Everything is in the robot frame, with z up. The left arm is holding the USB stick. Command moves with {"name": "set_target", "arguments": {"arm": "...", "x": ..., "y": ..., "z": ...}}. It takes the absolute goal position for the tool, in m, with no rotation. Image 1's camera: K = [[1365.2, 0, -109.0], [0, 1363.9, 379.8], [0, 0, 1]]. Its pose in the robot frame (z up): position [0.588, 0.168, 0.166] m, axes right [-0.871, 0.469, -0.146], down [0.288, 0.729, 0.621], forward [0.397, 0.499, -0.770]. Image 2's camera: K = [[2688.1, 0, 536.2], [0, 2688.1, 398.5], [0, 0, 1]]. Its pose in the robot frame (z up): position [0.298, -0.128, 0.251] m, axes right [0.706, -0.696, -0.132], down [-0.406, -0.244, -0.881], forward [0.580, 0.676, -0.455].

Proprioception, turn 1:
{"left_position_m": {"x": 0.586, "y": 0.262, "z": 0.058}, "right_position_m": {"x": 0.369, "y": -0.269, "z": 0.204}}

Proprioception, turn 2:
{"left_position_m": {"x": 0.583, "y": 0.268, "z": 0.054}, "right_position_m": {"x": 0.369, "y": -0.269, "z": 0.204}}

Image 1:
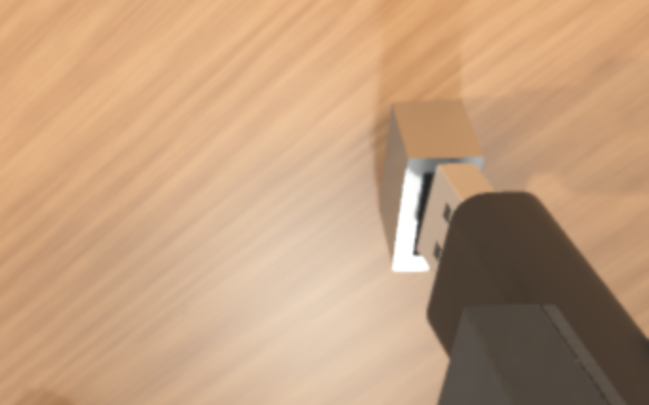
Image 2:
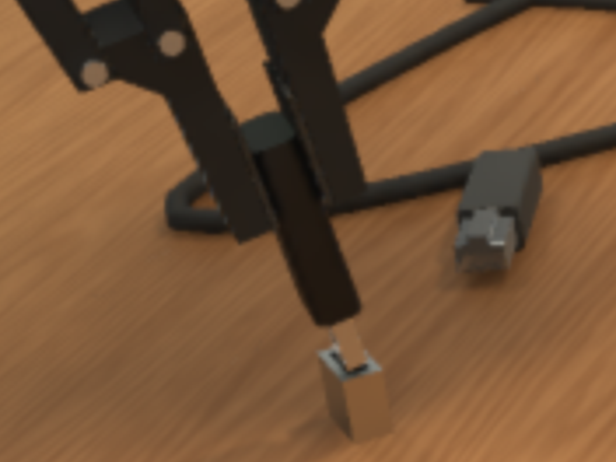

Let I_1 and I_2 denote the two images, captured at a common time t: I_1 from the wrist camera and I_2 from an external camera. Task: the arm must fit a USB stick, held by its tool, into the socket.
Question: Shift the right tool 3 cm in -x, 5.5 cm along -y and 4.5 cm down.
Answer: {"name": "set_target", "arguments": {"arm": "right", "x": 0.339, "y": -0.324, "z": 0.159}}

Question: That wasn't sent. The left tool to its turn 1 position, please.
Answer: {"name": "set_target", "arguments": {"arm": "left", "x": 0.586, "y": 0.262, "z": 0.058}}
